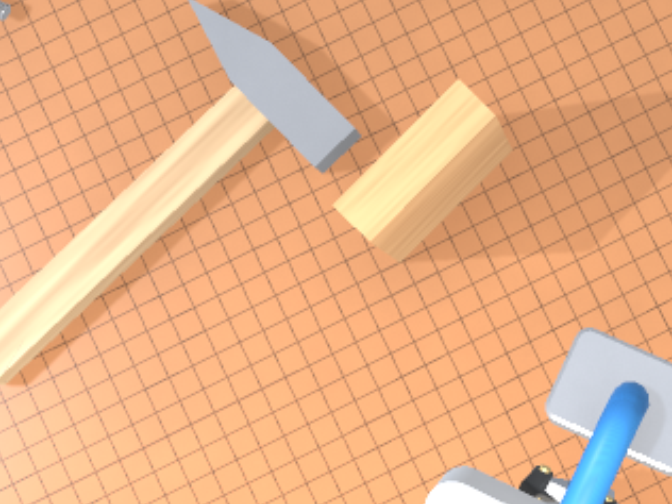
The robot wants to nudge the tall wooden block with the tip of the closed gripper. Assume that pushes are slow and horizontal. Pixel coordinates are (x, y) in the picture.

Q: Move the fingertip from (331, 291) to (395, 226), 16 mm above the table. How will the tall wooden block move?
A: It slides along with almost no turn.
